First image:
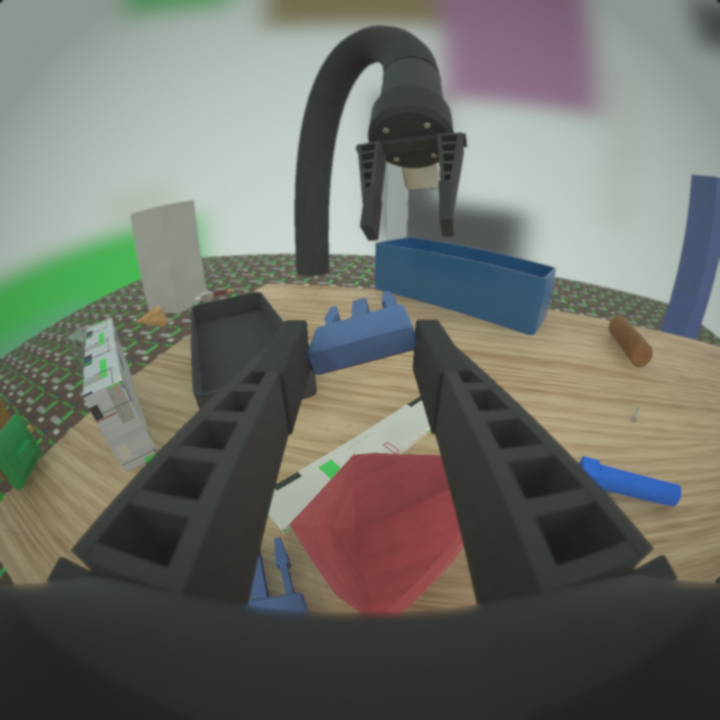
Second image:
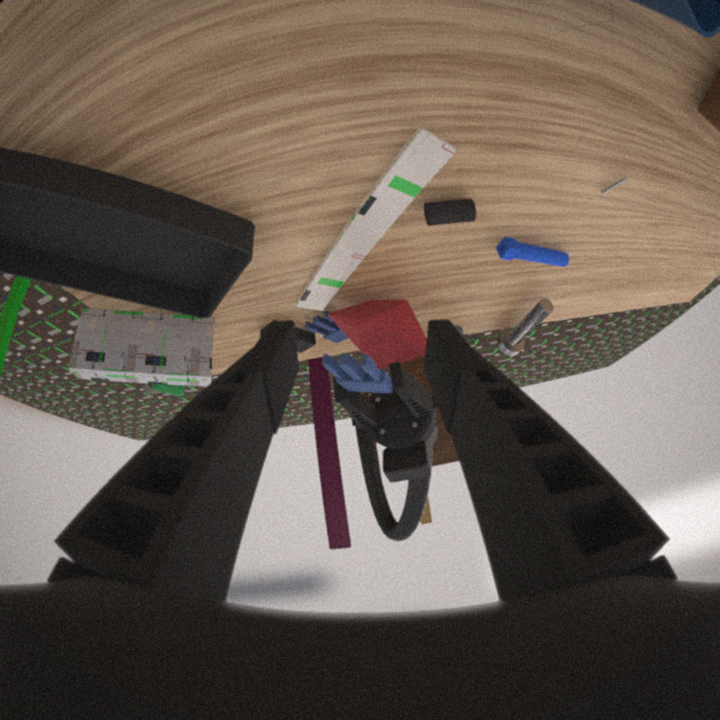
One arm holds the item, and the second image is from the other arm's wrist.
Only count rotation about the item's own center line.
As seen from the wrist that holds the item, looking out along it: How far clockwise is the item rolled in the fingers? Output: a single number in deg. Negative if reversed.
-16.1

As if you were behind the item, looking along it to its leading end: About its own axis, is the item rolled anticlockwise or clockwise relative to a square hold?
Anticlockwise

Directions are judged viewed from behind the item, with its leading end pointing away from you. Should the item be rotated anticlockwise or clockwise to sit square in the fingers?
Clockwise

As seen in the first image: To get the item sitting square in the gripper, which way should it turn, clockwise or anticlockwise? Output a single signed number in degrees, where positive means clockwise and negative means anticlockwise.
16.1

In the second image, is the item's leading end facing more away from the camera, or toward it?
Toward
